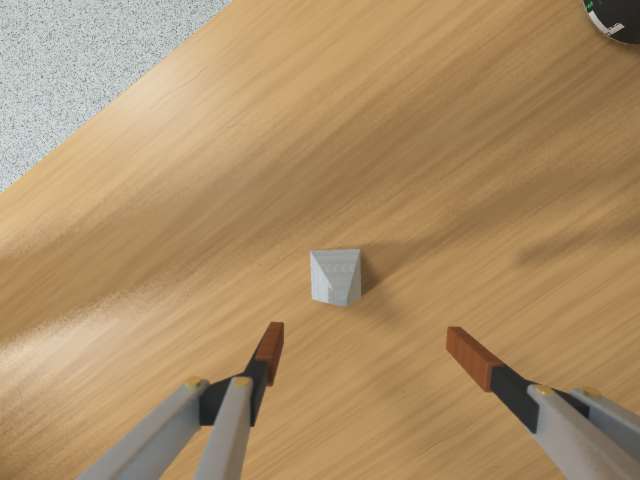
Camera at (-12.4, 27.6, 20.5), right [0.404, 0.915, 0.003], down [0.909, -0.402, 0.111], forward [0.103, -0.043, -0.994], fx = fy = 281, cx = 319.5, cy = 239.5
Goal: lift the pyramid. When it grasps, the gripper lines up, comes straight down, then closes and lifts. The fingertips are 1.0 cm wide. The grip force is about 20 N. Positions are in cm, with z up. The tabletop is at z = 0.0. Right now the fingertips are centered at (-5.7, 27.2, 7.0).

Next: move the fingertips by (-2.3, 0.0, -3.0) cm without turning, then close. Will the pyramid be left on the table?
No.

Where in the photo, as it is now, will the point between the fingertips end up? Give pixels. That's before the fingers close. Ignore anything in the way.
(343, 280)

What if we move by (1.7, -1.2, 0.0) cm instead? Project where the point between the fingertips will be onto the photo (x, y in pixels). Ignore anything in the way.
(357, 374)

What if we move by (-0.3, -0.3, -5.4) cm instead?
(346, 299)
